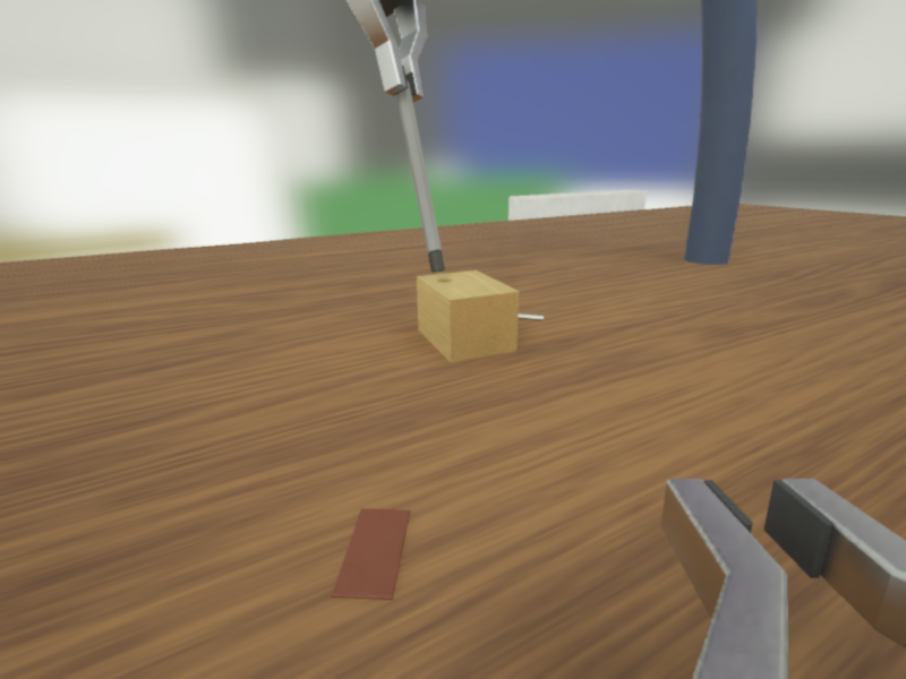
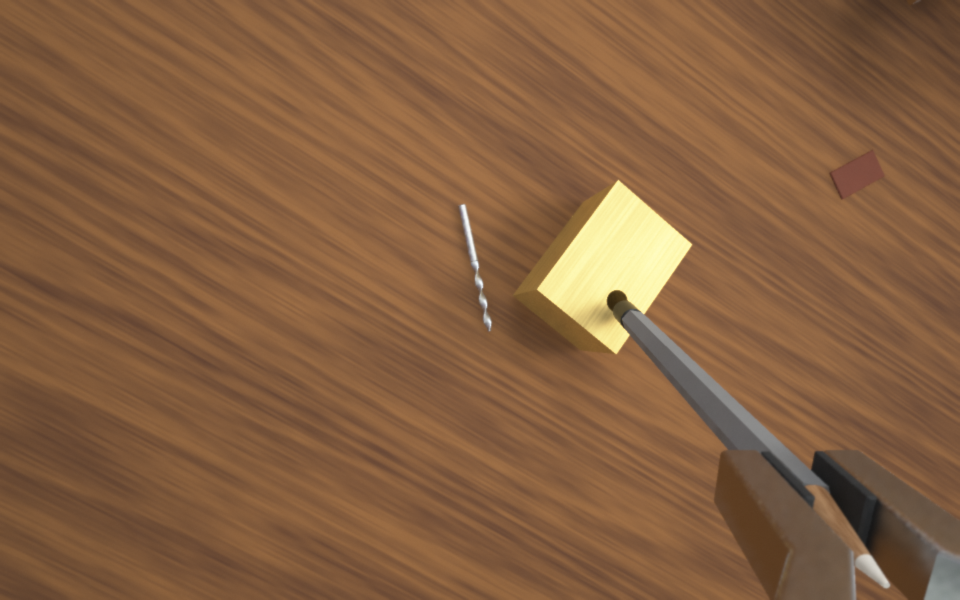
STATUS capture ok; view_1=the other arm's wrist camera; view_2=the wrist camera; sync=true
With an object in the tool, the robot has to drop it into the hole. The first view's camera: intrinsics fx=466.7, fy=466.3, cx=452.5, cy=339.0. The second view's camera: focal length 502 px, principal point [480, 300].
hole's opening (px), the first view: [444, 280]
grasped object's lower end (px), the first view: [438, 272]
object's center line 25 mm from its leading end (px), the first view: [431, 235]
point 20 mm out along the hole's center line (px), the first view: [443, 250]
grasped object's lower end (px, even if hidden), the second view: [623, 310]
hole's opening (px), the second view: [617, 301]
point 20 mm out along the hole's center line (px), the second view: [640, 298]
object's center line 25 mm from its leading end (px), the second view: [641, 329]
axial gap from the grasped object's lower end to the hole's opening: 5 mm
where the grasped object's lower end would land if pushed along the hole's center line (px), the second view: [617, 311]
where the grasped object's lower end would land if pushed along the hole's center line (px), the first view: [438, 280]

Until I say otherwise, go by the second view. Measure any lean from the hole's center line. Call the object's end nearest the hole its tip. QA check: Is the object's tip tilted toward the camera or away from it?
The tip is tilted 13° away from the camera.

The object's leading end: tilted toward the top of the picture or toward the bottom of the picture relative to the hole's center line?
up

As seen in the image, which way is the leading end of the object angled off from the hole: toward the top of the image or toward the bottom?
top

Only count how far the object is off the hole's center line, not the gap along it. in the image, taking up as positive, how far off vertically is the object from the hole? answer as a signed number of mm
-4 mm
